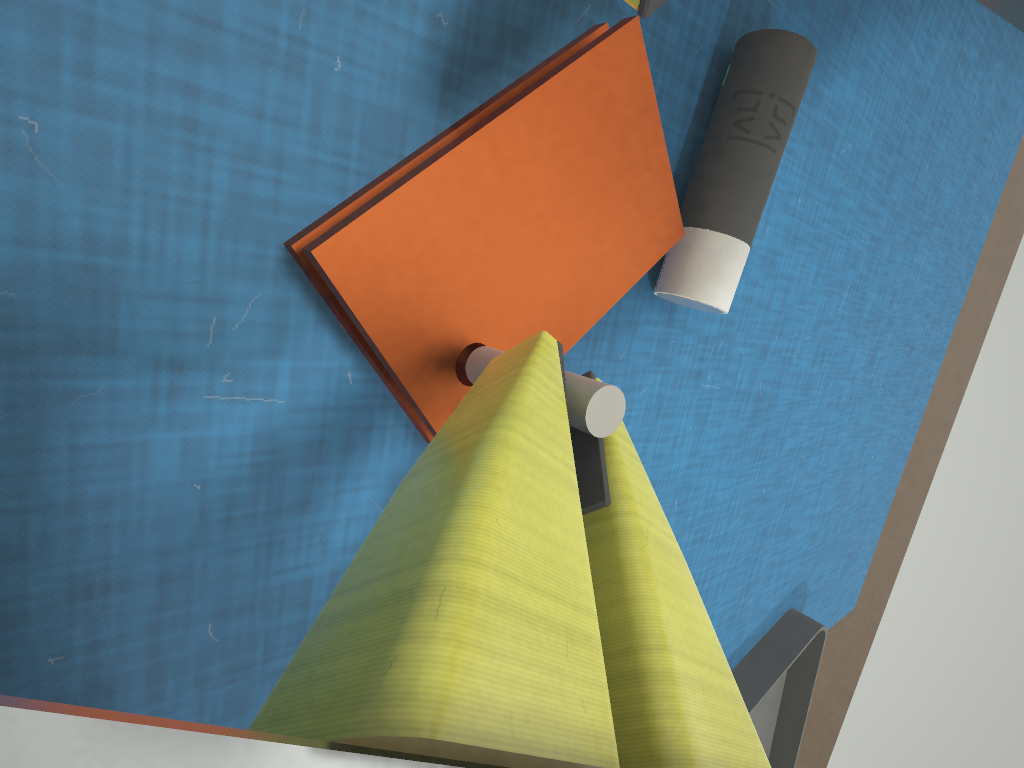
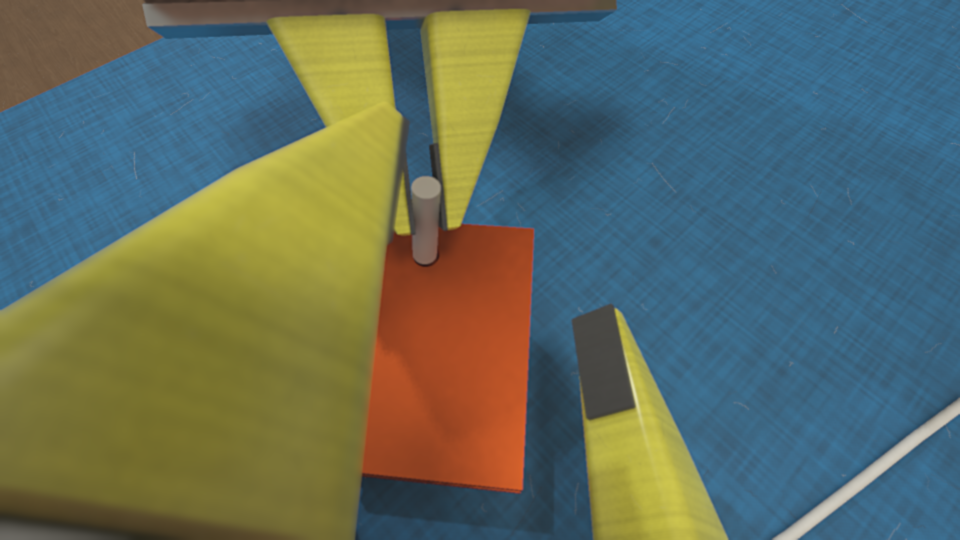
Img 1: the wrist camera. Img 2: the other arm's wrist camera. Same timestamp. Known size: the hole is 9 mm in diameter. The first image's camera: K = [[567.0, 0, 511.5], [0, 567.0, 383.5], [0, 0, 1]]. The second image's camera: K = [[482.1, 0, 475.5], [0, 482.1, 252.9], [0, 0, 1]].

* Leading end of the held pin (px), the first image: (483, 366)
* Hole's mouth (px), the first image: (474, 364)
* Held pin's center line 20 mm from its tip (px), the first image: (545, 389)
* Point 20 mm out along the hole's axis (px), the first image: (542, 394)
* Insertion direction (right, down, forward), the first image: [-0.64, -0.28, 0.71]
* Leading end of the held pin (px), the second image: (424, 253)
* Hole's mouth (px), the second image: (426, 255)
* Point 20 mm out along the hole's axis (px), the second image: (418, 222)
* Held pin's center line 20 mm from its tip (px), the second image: (425, 218)
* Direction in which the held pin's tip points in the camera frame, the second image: [-0.10, 0.53, 0.84]
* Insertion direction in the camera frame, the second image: [0.03, 0.51, 0.86]
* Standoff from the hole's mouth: 2.2 mm
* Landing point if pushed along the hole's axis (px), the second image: (425, 257)
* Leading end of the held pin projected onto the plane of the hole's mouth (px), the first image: (476, 363)

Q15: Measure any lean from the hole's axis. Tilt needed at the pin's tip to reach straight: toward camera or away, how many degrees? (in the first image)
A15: Toward, 7°

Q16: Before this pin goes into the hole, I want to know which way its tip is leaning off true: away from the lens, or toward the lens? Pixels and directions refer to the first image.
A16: Away from the lens

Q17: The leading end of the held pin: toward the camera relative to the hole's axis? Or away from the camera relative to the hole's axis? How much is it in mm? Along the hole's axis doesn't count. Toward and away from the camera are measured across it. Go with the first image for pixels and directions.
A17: 0.5 mm away

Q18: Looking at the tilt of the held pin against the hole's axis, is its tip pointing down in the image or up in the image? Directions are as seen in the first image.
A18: Down

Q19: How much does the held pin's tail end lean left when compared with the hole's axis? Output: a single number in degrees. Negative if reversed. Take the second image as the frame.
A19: -8
